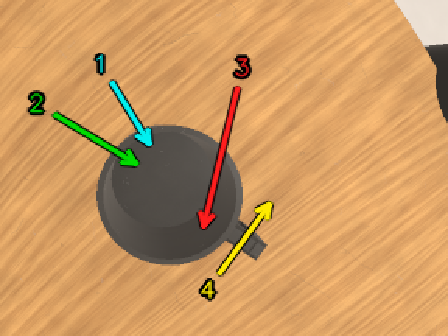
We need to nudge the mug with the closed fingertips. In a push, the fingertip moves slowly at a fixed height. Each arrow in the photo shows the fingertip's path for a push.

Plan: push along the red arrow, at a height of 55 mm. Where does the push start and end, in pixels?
From (237, 88) to (203, 226)

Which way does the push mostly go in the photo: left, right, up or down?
down

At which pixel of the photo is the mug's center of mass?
(173, 190)

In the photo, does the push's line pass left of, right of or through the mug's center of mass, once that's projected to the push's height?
Right of it

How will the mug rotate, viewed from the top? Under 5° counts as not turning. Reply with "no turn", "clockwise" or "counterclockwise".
clockwise
